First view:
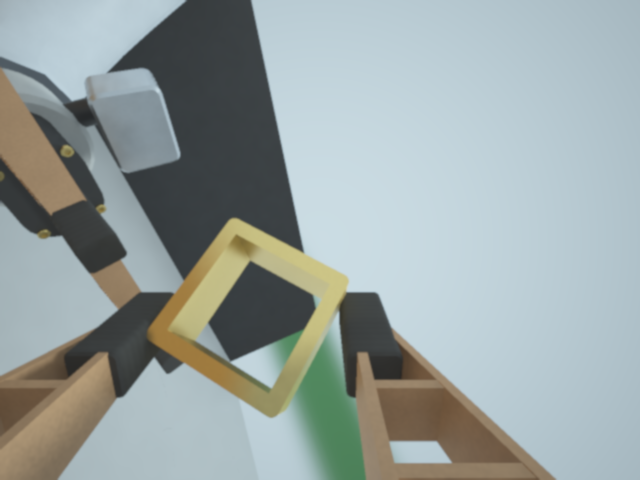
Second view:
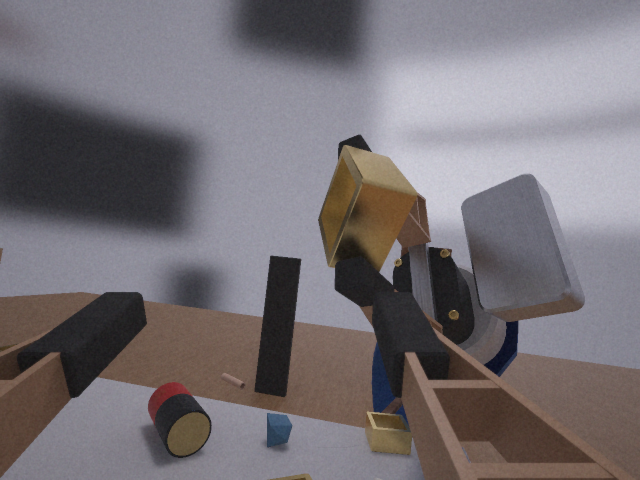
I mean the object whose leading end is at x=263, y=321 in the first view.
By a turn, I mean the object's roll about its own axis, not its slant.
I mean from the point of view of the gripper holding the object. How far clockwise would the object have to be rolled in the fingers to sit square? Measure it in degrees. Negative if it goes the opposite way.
-29

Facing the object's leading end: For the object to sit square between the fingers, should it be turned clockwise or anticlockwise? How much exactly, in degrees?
29° clockwise
